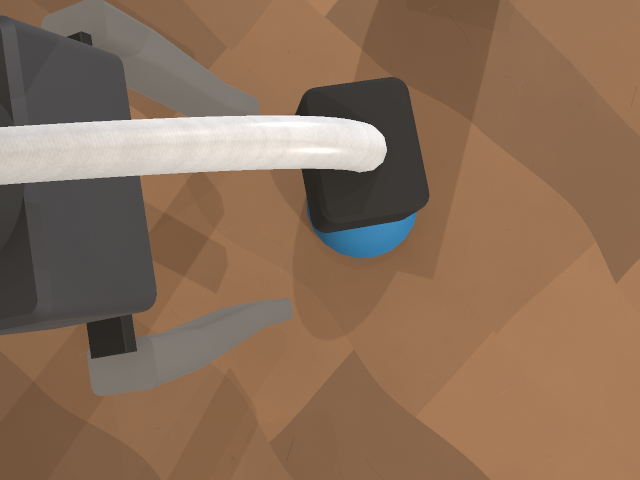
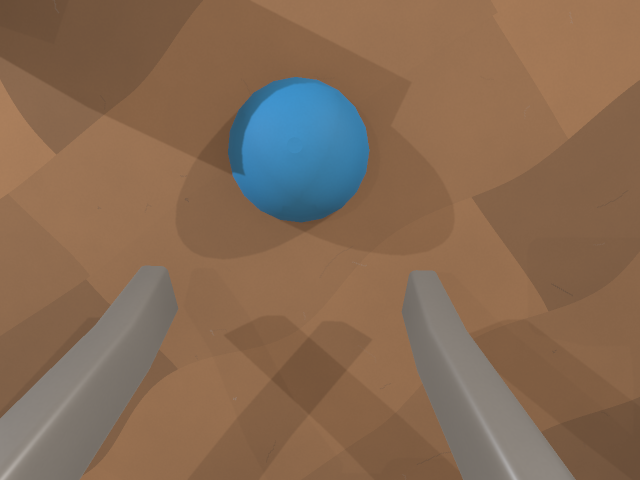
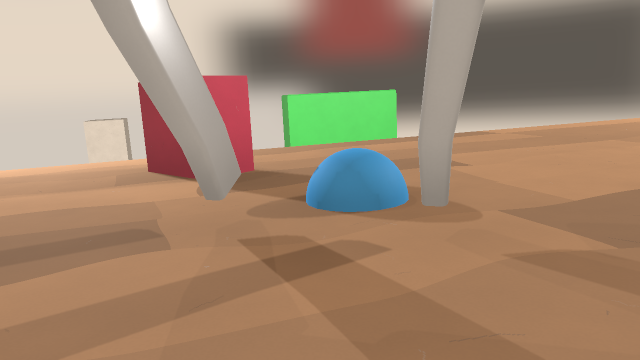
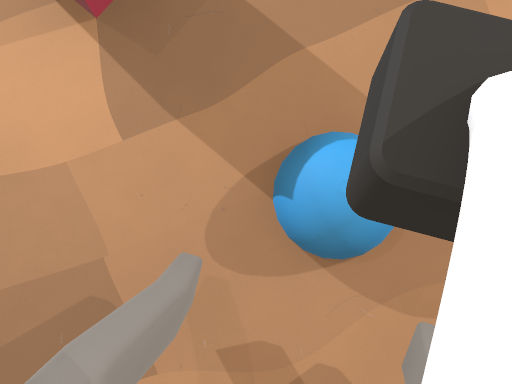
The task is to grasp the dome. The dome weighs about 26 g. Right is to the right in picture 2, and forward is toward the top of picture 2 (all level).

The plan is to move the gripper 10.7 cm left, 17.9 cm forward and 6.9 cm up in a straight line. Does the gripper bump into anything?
Yes.
